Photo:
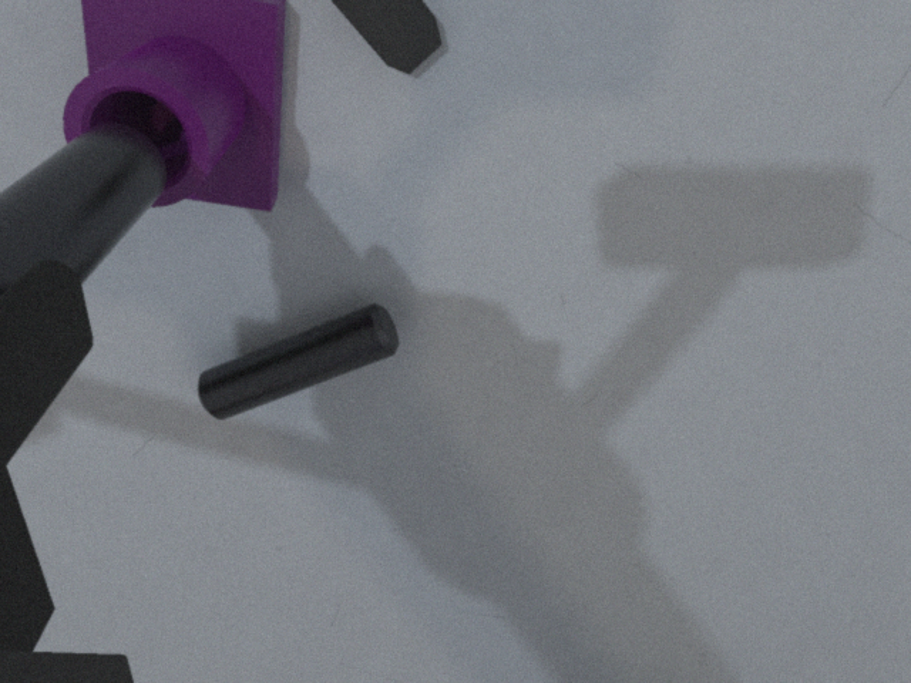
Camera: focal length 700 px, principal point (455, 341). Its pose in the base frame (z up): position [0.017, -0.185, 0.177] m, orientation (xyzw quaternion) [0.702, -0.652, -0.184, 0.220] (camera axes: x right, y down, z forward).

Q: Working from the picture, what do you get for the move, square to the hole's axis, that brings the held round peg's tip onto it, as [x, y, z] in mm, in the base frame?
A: [2.6, -0.4, 0.0]

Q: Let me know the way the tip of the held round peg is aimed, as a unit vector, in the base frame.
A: [0.00, 0.00, -1.00]

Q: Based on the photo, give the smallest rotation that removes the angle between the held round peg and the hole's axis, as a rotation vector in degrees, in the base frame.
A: [0, 0, 0]

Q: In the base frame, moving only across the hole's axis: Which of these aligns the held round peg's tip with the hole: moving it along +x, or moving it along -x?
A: +x

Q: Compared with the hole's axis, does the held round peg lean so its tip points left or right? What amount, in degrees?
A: 0 degrees

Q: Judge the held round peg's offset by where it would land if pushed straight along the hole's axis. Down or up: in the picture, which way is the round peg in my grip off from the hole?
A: down
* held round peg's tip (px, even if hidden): (124, 163)
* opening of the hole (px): (137, 141)
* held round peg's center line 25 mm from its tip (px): (78, 205)
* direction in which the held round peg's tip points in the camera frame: [-0.03, -0.55, 0.84]
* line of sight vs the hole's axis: 28 degrees
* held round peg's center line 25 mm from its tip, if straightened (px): (78, 205)
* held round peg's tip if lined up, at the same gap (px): (124, 152)
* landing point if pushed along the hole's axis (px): (137, 151)
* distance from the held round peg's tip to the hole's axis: 2.6 mm
